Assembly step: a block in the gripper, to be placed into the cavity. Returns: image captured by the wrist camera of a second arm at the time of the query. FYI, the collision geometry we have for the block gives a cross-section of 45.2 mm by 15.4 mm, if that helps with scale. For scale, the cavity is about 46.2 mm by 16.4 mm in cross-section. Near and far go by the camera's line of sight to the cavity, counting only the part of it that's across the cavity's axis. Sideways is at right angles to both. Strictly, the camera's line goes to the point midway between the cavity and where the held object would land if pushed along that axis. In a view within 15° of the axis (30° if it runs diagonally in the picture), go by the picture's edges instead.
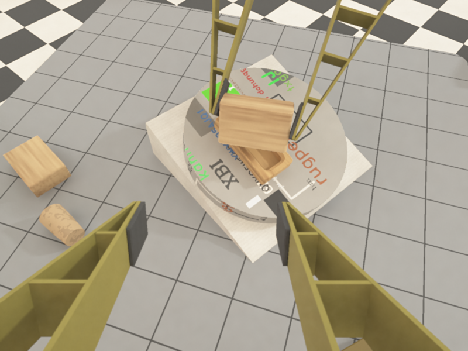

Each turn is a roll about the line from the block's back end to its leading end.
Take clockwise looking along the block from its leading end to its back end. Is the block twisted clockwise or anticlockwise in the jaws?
Clockwise
